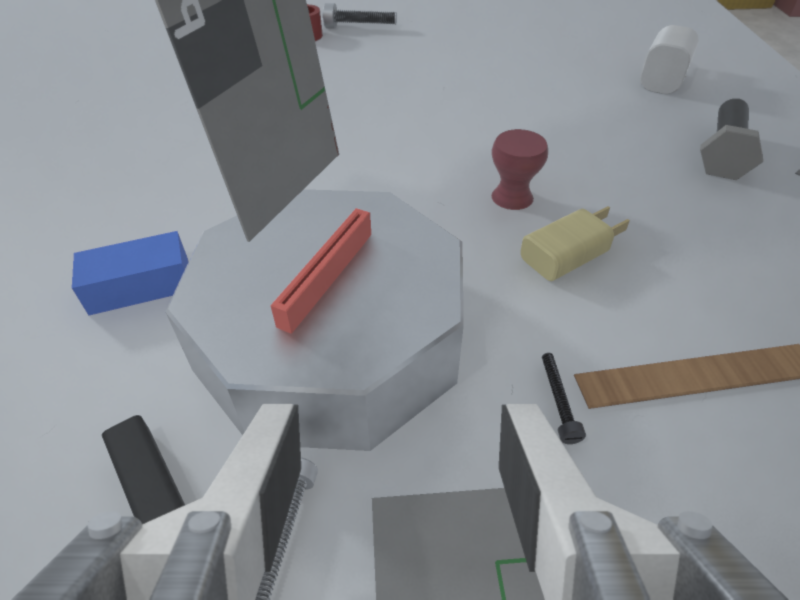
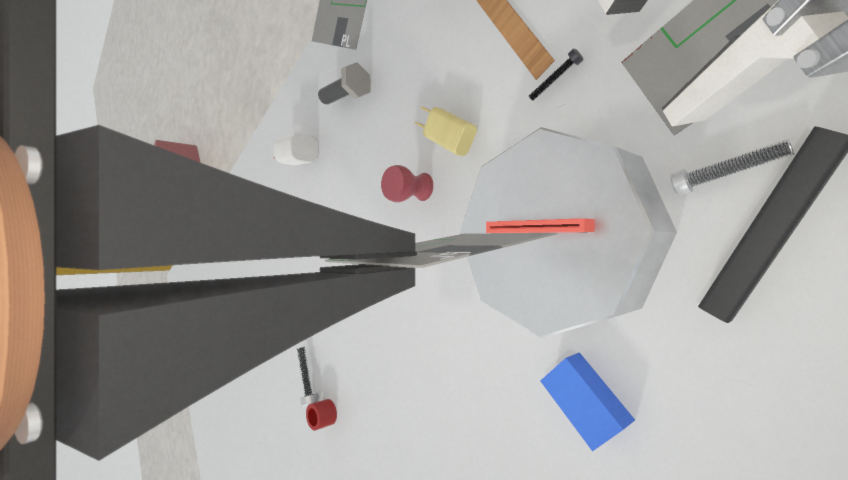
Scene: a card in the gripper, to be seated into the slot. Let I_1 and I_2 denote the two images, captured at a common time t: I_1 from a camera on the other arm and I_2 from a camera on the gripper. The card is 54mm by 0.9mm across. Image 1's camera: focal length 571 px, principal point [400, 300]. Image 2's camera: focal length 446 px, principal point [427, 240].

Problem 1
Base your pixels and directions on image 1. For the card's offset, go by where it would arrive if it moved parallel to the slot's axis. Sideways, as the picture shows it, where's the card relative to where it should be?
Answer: Too far left
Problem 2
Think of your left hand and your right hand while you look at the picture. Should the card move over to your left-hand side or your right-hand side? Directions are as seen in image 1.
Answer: It should move over to the right-hand side.
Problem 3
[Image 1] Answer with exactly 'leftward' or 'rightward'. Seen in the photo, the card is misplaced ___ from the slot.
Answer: leftward
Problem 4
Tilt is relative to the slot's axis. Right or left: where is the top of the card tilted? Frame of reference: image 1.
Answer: left
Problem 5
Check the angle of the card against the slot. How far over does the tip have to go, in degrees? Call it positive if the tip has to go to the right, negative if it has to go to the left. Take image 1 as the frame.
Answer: -6°
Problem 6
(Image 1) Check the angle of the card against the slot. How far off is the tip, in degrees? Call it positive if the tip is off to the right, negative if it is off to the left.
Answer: +6°
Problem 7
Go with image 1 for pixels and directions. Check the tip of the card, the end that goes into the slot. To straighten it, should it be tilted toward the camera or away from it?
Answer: Away from it
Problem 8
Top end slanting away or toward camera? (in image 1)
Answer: away
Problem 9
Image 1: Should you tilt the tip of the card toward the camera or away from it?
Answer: away
